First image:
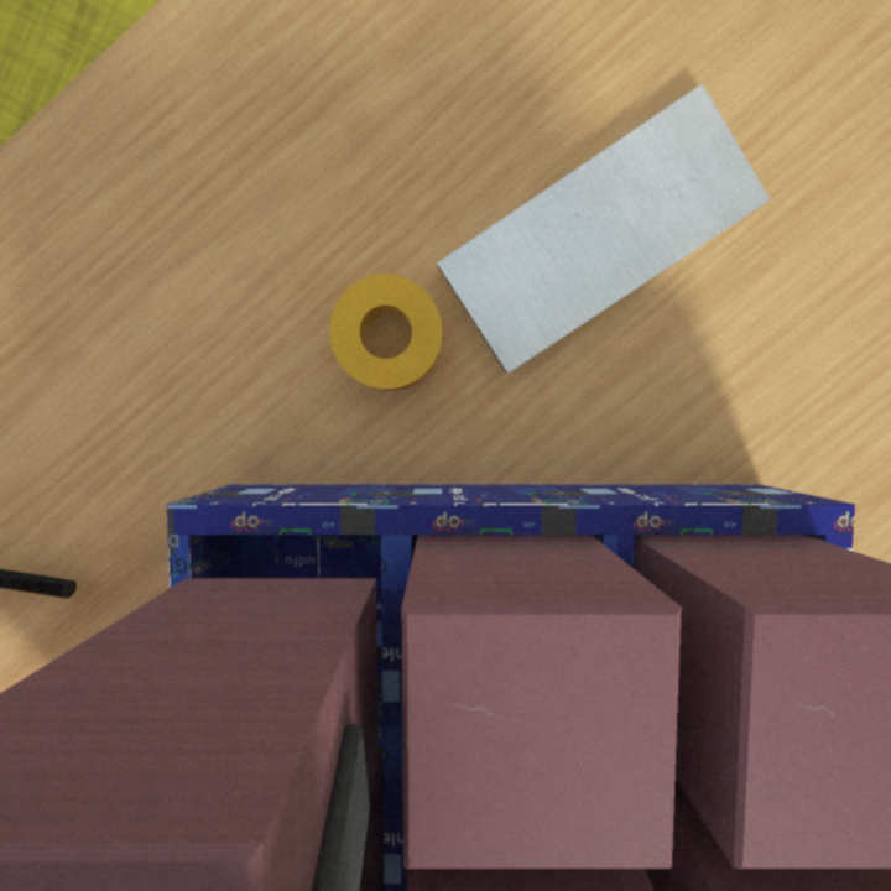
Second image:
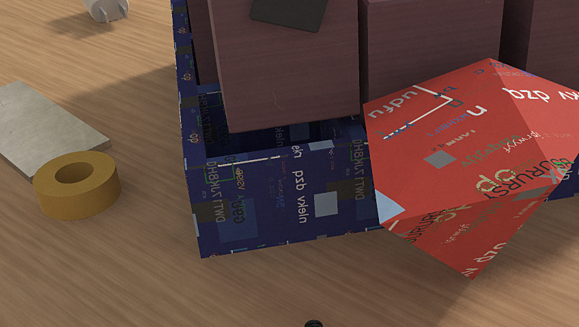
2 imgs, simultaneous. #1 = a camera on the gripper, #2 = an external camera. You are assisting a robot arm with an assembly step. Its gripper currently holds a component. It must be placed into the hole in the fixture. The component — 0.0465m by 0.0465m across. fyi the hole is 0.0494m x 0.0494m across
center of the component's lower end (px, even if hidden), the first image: (284, 668)
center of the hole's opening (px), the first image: (287, 628)
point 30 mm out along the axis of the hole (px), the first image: (241, 688)
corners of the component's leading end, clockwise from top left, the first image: (191, 581), (372, 581), (374, 753), (198, 753)
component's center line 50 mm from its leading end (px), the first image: (182, 827)
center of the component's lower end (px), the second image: (284, 95)
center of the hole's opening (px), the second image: (266, 114)
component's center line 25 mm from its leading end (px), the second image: (279, 33)
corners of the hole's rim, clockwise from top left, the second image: (197, 94), (317, 77), (345, 137), (206, 158)
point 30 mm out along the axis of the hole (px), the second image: (258, 41)
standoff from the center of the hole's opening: 6.3 mm
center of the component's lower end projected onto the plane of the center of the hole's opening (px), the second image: (286, 110)
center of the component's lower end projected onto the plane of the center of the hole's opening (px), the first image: (292, 657)
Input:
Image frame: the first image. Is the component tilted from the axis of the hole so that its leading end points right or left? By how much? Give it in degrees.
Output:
0°
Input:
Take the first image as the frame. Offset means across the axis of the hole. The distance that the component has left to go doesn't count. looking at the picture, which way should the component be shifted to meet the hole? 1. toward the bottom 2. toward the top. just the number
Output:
2
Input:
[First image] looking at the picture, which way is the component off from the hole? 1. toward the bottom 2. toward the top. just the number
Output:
1
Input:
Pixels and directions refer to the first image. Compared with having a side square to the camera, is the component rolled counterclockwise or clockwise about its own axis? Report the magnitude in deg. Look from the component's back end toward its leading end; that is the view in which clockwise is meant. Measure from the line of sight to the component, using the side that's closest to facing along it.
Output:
counterclockwise, 33°
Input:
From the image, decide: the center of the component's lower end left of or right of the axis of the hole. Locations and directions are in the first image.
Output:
right
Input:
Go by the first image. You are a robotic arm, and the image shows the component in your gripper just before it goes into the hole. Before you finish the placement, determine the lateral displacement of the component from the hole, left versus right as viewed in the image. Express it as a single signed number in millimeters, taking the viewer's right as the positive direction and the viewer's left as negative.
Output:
+1.1 mm
